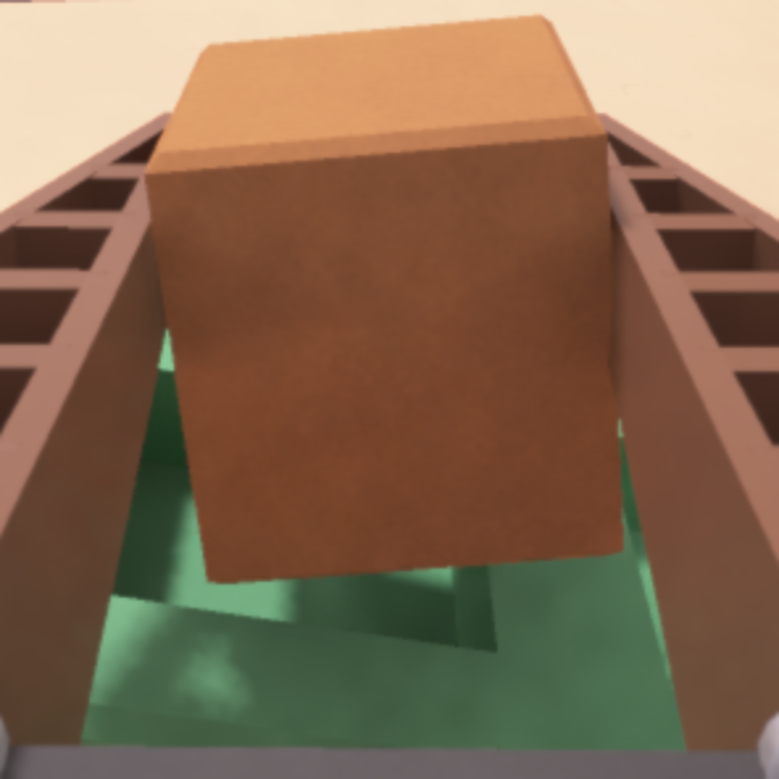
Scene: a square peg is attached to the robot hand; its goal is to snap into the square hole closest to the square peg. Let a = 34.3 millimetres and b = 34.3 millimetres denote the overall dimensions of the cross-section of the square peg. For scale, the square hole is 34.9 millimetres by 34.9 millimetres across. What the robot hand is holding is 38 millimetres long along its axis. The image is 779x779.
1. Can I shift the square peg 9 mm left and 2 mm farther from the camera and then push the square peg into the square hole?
No. Swing the square peg's back end 17° right and 3° closer to the camera, pivoting on its leading end. Then make that move, and push it straight in.
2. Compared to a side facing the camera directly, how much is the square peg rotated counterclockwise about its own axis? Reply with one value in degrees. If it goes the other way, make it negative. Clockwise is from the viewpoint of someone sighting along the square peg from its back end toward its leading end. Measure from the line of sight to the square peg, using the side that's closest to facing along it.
-2
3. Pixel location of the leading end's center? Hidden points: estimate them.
(410,466)
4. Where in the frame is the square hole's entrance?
(308,495)
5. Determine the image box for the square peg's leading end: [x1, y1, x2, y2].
[224, 372, 607, 584]
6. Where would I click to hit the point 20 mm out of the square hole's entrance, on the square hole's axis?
(346,322)
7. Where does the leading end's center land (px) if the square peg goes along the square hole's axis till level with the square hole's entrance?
(394,532)
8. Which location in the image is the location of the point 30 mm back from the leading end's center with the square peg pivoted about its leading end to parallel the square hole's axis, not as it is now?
(482,183)
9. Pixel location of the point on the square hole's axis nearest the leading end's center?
(322,429)
